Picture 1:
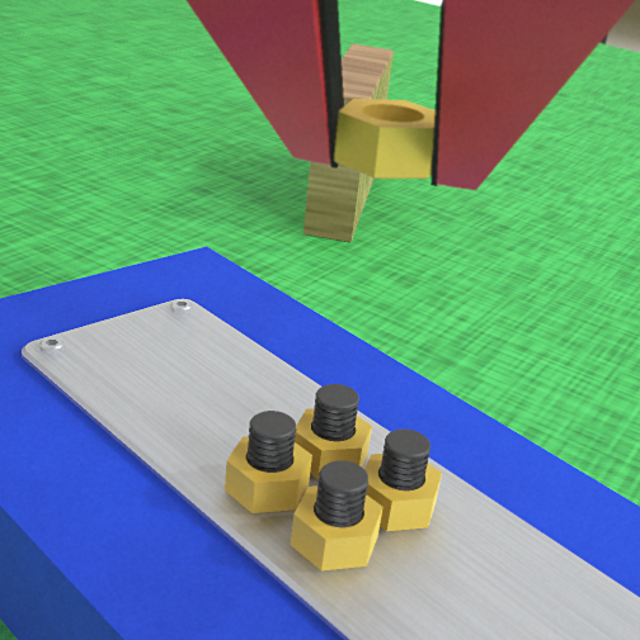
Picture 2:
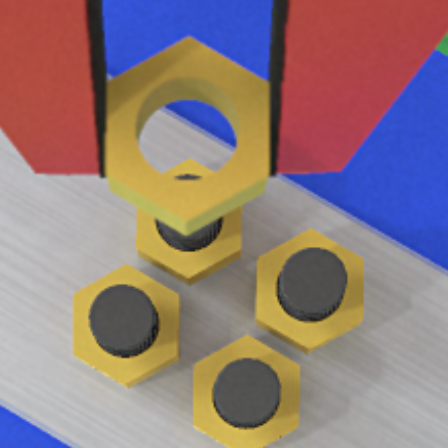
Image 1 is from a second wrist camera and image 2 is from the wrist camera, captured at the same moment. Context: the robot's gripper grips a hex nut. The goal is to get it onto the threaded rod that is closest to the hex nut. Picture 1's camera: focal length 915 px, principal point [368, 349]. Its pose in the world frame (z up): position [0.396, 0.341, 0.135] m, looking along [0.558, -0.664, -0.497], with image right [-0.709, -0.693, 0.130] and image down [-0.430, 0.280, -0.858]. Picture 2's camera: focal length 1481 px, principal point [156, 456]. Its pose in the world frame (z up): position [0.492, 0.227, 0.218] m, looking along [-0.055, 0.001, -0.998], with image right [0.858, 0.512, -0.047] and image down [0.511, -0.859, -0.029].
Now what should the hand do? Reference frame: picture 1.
Move the hex nut 5.1 mm nearer to the camera. Then push it straight on.

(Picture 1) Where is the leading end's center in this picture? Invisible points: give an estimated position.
[387, 163]

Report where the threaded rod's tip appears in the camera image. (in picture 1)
[344, 474]

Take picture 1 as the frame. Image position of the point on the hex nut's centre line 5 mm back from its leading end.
[391, 126]

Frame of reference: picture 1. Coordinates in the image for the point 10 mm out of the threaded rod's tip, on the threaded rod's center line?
[352, 422]

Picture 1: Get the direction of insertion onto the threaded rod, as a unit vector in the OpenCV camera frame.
[-0.13, 0.86, 0.50]

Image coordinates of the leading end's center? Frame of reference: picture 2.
[187, 148]

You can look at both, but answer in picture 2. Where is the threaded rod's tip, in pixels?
[187, 206]

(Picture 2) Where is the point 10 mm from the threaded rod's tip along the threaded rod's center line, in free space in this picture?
[185, 188]

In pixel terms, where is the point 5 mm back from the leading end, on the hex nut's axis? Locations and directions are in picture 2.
[187, 134]

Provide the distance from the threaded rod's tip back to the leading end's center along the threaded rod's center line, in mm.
49.1

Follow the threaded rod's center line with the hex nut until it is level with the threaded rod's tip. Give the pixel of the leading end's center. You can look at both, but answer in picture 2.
[198, 248]

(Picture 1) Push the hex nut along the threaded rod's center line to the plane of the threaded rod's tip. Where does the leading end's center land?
[344, 455]

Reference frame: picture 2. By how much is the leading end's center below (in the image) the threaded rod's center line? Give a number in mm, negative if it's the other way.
+4.9
